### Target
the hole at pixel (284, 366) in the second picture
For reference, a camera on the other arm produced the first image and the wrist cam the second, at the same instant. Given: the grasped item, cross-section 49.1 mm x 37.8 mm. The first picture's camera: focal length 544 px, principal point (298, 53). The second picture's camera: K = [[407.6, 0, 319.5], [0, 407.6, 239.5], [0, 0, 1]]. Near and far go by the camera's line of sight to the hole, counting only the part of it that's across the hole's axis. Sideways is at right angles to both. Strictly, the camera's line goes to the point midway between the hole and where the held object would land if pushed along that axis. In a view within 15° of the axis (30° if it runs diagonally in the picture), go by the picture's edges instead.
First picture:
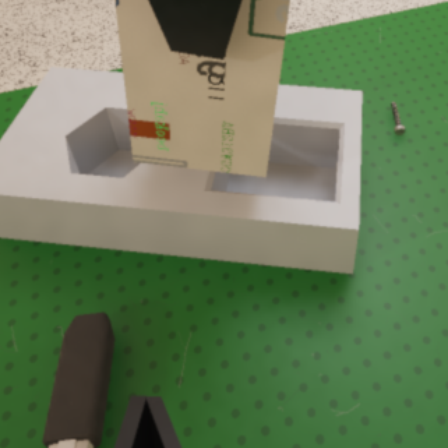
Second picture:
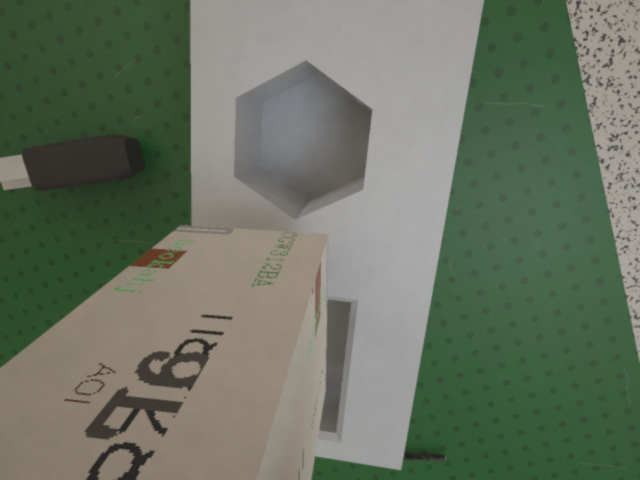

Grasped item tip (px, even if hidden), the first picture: (208, 132)
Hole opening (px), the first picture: (278, 154)
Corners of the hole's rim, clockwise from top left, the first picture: (229, 116), (340, 125), (335, 198), (210, 187)
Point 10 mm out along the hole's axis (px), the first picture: (278, 138)
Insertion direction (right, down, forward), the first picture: [-0.01, 0.77, 0.64]
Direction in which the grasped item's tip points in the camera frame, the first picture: [-0.12, 0.76, 0.64]
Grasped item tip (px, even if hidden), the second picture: (258, 312)
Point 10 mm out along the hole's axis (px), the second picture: (278, 384)
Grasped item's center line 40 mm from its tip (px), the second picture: (200, 430)
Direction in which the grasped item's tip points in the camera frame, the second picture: [0.13, -0.38, 0.92]
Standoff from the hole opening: 17 mm
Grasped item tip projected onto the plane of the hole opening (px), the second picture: (272, 288)
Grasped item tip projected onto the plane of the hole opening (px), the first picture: (212, 159)
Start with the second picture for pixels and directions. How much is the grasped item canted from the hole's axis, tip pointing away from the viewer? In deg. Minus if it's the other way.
-6.4
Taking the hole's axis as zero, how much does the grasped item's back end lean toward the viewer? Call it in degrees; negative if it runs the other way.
-6.4
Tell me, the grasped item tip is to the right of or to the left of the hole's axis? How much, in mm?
Left, 14 mm
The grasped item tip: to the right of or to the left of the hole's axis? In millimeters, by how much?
Left, 14 mm
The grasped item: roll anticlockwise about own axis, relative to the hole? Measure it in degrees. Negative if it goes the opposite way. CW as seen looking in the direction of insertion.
3.4
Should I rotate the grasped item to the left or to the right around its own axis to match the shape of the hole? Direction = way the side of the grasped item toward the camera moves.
Right
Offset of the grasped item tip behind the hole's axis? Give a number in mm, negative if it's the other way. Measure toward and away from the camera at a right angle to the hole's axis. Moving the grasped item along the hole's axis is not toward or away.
-24
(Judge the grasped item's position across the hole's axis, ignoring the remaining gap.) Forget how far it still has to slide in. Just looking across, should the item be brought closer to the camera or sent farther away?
farther away
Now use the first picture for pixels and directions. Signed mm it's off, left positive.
28 mm
